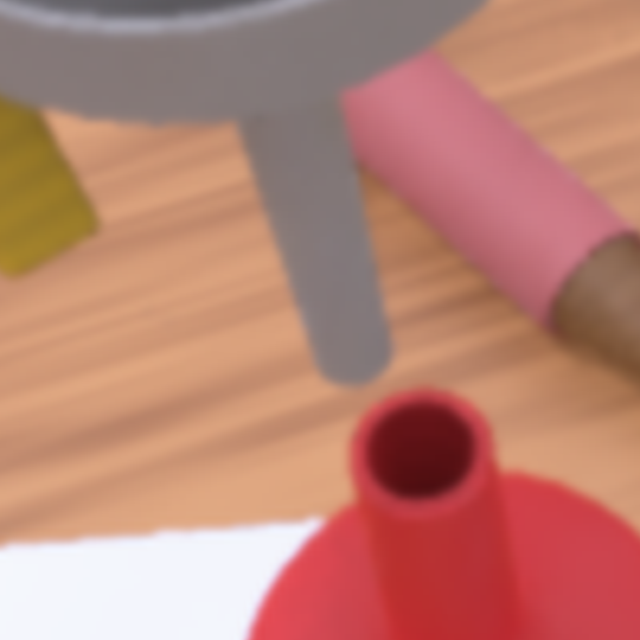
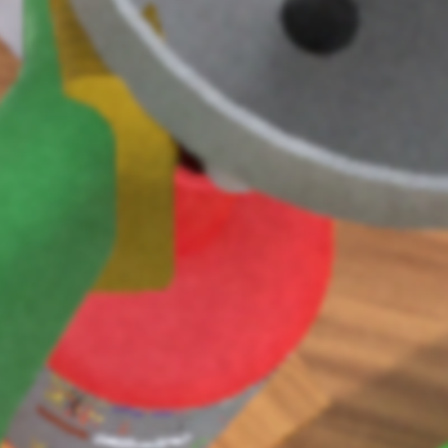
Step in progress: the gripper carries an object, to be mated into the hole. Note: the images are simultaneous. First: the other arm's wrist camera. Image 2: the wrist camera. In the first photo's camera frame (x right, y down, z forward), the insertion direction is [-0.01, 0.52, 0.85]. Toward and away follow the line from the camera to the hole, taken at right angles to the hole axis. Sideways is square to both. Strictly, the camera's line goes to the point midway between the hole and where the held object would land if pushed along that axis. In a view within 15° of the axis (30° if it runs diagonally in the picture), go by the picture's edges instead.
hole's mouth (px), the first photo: (420, 450)
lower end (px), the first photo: (353, 352)
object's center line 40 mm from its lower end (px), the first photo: (279, 77)
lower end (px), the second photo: (236, 161)
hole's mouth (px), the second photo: (205, 131)
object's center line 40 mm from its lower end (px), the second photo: (312, 30)
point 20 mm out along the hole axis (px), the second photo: (230, 73)
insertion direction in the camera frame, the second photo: [-0.02, 0.36, 0.93]
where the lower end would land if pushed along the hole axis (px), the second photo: (223, 186)
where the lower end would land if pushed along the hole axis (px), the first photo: (366, 409)
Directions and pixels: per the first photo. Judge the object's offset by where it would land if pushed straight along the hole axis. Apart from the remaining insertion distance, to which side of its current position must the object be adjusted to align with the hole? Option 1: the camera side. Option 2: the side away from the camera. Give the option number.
1
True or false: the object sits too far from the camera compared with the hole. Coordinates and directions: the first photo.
True
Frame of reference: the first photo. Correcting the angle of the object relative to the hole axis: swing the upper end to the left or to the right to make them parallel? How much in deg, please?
right, 1°
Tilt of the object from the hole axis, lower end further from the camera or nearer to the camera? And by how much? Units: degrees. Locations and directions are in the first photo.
0°
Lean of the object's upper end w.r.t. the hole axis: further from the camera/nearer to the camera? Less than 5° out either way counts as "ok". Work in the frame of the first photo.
ok
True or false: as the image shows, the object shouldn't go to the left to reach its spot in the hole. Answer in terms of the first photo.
True
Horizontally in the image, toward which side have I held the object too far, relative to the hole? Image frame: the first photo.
The left.
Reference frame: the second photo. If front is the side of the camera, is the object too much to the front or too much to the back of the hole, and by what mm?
Too much to the front, 4 mm.
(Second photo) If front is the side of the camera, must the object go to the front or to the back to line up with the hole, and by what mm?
To the back, 4 mm.
